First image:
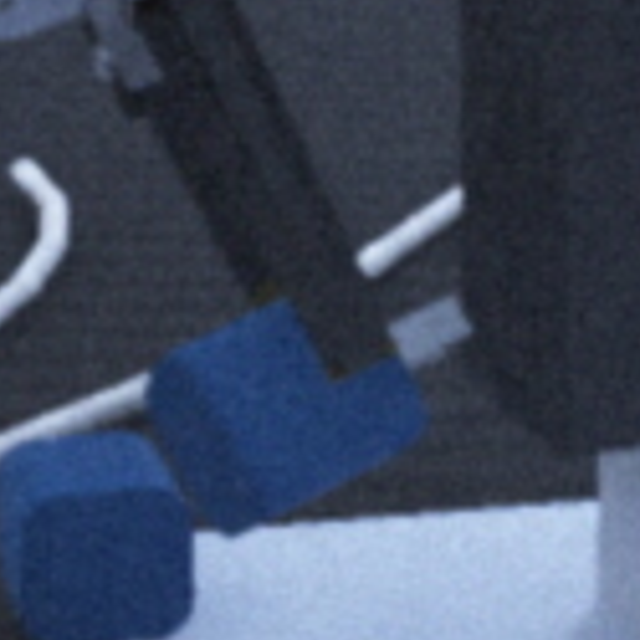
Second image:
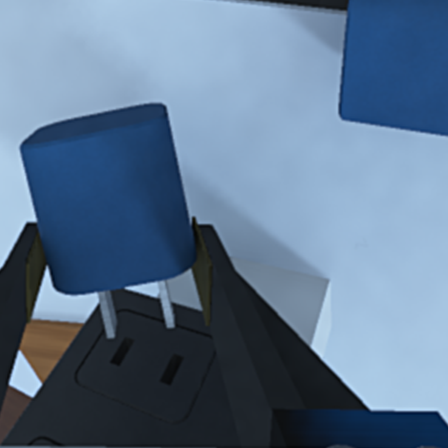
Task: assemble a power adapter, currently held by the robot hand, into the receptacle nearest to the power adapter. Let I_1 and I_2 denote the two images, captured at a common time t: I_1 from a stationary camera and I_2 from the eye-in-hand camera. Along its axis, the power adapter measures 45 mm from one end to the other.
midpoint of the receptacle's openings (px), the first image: (520, 319)
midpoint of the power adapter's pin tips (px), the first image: (448, 324)
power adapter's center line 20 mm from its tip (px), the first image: (341, 378)
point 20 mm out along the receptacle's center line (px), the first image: (399, 332)
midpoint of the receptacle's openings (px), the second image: (146, 359)
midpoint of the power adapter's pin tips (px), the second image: (141, 326)
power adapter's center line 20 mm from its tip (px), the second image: (122, 238)
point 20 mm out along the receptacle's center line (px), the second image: (130, 295)
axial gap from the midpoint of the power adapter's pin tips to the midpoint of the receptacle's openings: 11.5 mm
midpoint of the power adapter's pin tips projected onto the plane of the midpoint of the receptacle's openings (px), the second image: (150, 361)
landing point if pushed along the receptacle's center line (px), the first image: (517, 317)
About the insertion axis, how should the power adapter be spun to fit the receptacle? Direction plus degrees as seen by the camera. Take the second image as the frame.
CW 30°
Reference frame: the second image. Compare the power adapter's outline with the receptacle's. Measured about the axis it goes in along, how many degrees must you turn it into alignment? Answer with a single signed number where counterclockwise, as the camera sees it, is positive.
-30 degrees
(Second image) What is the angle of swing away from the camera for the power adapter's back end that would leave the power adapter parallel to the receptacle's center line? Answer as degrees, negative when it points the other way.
-19
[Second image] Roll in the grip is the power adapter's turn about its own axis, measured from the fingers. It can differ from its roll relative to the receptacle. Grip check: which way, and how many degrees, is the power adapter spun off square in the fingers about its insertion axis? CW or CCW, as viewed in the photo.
CW 3°
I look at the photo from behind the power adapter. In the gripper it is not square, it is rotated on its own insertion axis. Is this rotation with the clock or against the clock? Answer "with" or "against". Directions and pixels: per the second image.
with
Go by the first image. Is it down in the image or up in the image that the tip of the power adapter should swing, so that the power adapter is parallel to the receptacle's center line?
down
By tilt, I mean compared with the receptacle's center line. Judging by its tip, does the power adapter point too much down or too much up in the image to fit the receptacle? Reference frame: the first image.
up
